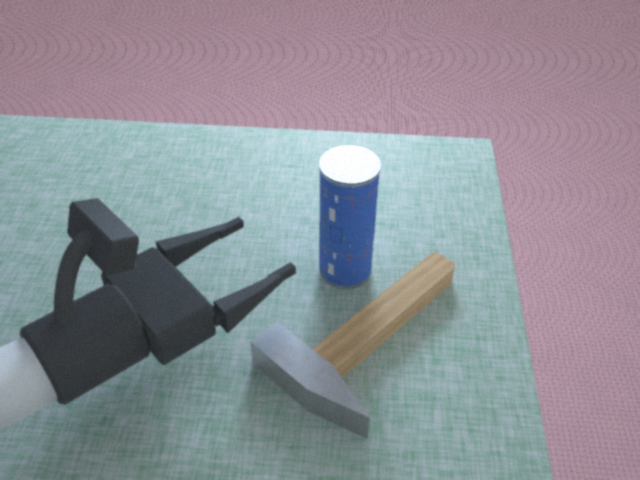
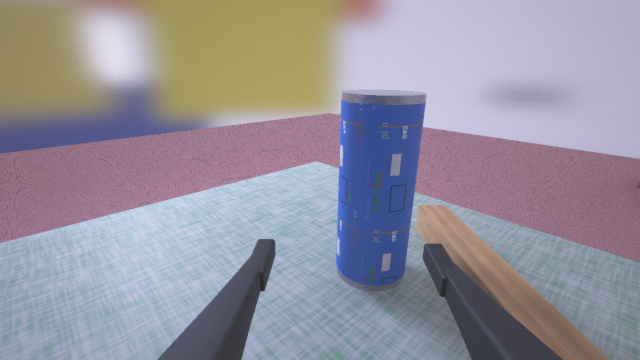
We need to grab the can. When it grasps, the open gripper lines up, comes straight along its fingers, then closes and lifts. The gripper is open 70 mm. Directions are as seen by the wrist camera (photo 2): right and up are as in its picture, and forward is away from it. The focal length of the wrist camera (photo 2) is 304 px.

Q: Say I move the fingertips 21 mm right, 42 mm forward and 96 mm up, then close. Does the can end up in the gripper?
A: No
